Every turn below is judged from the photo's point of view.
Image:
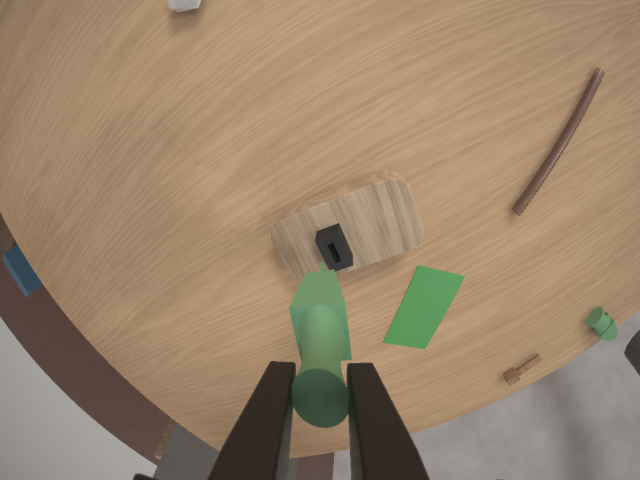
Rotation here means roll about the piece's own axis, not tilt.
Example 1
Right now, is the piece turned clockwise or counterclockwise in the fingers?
Counterclockwise
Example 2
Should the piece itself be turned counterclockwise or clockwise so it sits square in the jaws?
Clockwise
